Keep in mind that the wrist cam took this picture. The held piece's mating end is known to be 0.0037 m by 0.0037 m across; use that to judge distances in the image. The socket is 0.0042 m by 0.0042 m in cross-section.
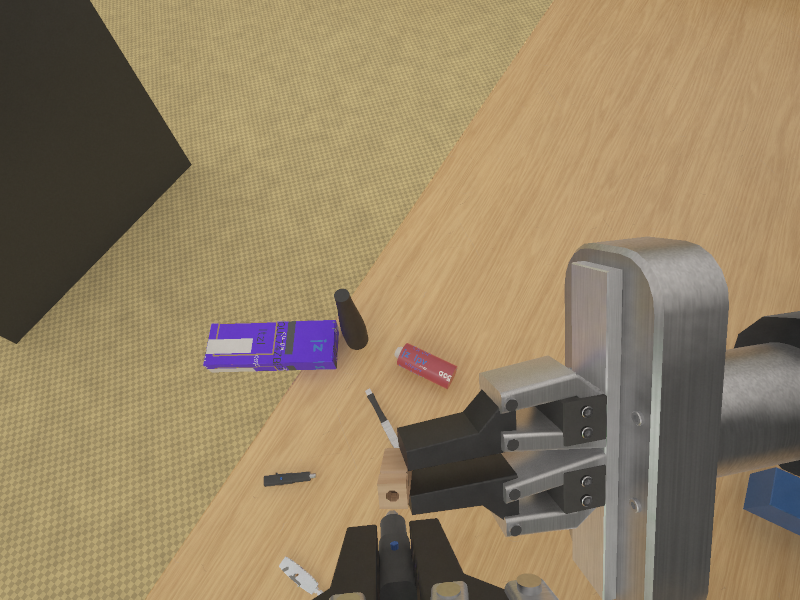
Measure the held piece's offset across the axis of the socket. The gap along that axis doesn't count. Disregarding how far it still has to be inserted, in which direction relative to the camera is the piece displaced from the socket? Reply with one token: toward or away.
toward
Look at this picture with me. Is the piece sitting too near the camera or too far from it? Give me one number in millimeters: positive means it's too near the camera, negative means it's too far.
+1.4 mm
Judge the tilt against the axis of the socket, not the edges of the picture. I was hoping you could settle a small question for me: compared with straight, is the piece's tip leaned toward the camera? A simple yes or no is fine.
No
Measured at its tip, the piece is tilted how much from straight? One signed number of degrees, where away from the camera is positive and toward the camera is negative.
+15°
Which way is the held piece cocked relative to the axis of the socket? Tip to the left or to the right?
left
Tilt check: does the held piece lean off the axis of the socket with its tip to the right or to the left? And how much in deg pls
left, 6 degrees
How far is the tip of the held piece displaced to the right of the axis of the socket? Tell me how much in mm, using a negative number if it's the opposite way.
0.9
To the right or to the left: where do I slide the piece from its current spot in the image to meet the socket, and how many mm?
To the left, 0.9 mm
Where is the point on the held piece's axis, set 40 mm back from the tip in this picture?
(398, 592)
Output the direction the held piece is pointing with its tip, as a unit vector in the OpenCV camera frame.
[-0.05, 0.01, 1.00]
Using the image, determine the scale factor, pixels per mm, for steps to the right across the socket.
3.0
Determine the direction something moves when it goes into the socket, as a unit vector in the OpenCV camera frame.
[0.09, -0.23, 0.97]
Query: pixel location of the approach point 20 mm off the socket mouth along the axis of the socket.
(385, 539)
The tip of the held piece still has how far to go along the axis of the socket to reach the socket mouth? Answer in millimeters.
11.3 mm
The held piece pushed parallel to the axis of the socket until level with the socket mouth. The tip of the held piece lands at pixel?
(395, 493)
